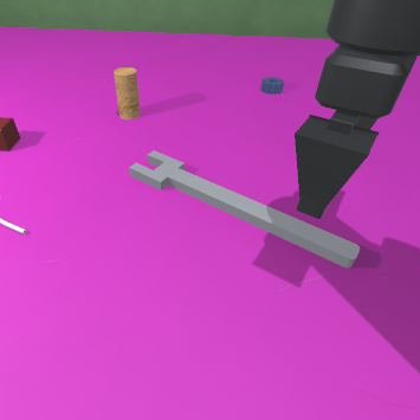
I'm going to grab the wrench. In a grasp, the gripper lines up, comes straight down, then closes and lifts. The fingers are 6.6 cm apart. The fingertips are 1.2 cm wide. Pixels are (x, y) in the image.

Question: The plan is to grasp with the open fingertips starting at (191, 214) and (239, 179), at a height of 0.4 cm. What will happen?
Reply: It's held firmly, and lifts cleanly.
